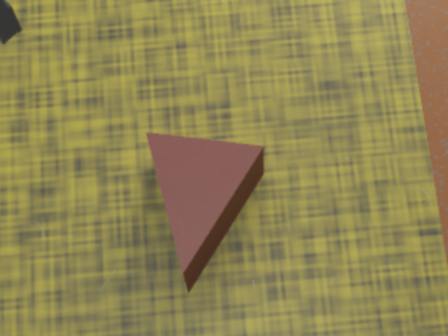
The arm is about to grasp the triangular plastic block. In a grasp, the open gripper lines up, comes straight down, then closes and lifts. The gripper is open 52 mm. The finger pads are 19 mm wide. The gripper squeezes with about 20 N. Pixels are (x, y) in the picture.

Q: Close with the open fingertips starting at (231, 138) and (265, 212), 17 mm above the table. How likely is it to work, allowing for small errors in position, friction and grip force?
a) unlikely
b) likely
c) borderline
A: c
